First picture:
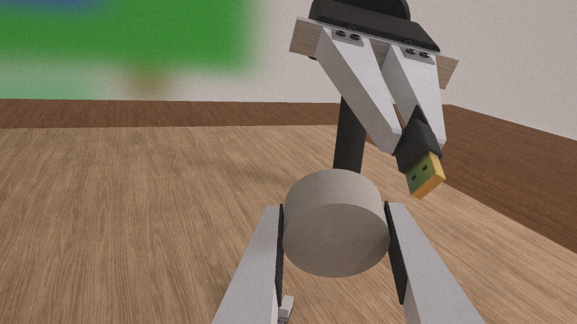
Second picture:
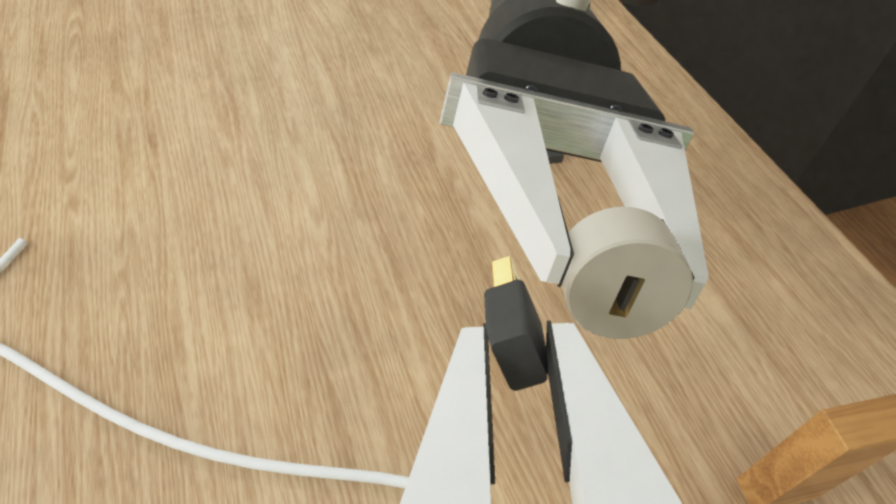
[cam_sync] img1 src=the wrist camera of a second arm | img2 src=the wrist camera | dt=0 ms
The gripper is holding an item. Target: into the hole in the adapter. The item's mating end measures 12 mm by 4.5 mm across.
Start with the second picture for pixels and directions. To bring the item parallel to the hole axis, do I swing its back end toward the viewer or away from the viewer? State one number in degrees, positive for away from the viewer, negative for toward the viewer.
4
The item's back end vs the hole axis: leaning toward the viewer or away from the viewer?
Toward
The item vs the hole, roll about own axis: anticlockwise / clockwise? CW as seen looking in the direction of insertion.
Anticlockwise
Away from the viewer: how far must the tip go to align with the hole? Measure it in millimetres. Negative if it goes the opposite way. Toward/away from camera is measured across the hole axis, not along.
18
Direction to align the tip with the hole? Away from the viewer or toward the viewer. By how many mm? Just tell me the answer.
Away, 18 mm
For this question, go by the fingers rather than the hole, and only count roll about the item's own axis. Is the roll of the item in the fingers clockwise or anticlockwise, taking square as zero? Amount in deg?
Anticlockwise, 19°
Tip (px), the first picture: (427, 187)
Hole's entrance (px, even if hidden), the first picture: (333, 208)
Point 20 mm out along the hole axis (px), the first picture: (329, 171)
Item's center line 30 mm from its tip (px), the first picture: (411, 133)
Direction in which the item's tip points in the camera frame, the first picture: [-0.05, 0.64, -0.77]
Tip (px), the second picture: (509, 279)
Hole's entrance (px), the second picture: (626, 296)
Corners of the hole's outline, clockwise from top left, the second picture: (626, 275), (646, 278), (626, 317), (607, 314)
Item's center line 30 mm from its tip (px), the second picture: (519, 363)
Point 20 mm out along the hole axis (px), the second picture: (647, 352)
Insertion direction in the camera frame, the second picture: [0.00, -0.55, 0.84]
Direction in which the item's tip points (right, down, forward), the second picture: [0.02, -0.48, 0.88]
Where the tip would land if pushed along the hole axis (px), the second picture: (508, 264)
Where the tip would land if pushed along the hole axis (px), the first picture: (432, 199)
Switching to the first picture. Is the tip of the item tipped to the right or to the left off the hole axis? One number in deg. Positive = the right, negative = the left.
-3
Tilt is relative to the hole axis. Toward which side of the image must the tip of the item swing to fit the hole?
Right
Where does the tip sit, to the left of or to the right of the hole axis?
Right
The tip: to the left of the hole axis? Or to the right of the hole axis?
Right
